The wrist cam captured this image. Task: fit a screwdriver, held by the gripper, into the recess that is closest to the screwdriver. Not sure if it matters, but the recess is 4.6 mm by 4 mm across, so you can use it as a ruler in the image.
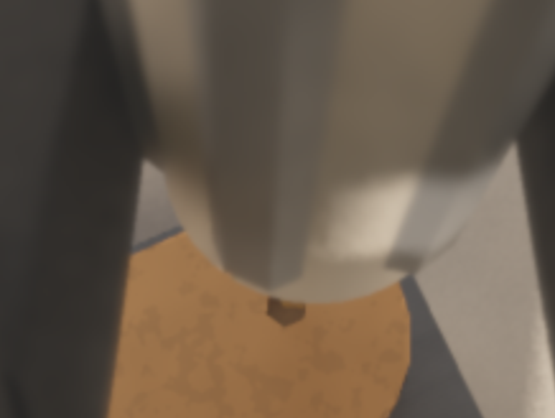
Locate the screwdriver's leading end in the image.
[293, 291]

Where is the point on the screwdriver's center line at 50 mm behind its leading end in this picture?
[316, 128]

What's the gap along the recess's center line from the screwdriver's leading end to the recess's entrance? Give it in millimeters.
Hard to tell when looking along the axis: roughly 1 to 16 mm. A side view would help.

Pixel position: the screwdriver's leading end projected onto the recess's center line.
[284, 289]

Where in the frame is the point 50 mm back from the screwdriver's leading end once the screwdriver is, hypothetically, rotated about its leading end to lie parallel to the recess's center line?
[283, 142]

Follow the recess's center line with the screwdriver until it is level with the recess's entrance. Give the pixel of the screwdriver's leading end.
[294, 306]

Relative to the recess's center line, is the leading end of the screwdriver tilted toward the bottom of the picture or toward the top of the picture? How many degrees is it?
Down, 1°

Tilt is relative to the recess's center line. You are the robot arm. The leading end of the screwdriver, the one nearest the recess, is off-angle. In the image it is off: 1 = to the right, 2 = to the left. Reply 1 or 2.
2

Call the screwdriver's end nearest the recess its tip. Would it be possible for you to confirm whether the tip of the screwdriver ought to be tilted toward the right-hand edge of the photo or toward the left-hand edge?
It ought to be tilted toward the right-hand edge.
